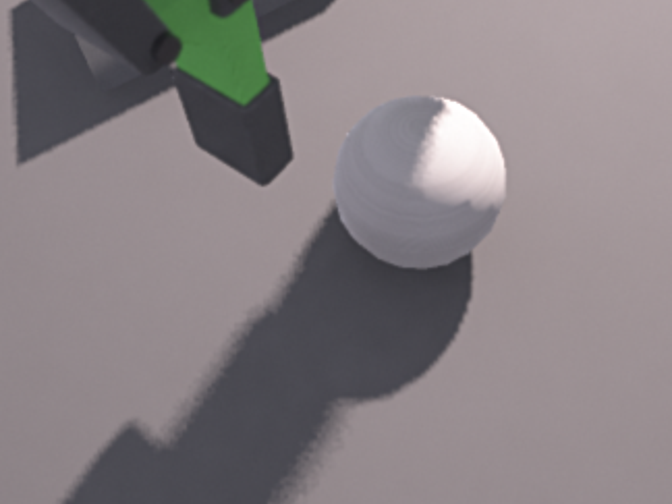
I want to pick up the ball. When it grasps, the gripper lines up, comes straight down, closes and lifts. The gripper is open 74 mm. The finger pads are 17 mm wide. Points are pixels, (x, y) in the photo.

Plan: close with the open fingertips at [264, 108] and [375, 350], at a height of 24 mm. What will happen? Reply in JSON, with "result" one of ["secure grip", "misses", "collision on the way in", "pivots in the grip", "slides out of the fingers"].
{"result": "slides out of the fingers"}
